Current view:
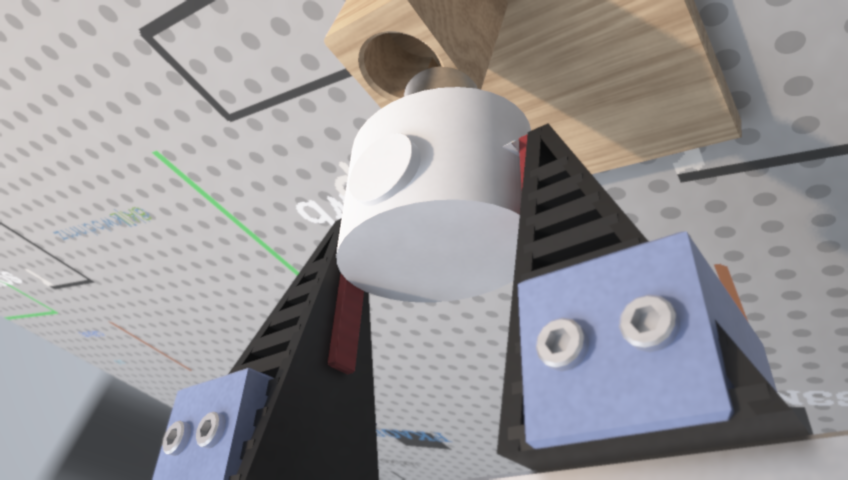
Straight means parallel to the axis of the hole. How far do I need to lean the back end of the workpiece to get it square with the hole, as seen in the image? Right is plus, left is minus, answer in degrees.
-12.0°
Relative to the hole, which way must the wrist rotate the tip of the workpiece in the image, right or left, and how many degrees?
Right, 12.0 degrees
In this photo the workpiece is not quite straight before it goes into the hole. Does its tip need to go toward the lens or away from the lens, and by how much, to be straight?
Toward the lens, 3.8°
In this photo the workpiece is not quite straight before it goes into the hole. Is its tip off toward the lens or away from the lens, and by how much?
Away from the lens, 3.8°
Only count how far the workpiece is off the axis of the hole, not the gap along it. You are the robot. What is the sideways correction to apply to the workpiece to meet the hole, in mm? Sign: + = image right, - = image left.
-9 mm
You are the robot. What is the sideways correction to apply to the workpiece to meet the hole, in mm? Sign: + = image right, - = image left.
-9 mm
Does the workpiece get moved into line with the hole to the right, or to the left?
left
